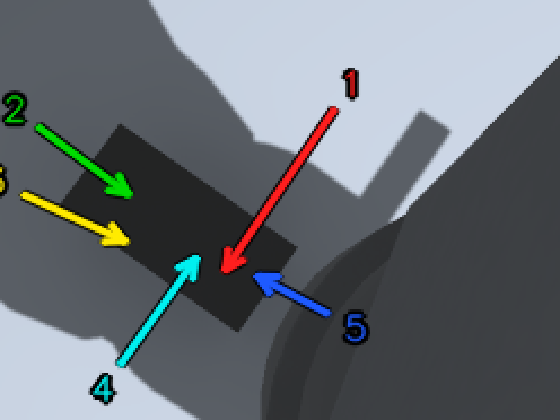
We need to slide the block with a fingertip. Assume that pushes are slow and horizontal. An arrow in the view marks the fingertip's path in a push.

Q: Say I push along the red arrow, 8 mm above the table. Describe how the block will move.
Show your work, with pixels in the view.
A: The push goes from (333, 110) to (225, 269).
In the view, it goes mostly down.
The center of mass is at (183, 233).
The push's line passes right of the center of mass.
Pushing down, right of the center of mass, turns it clockwise.
Answer: It slides, and turns clockwise by about 40° (seen from above).
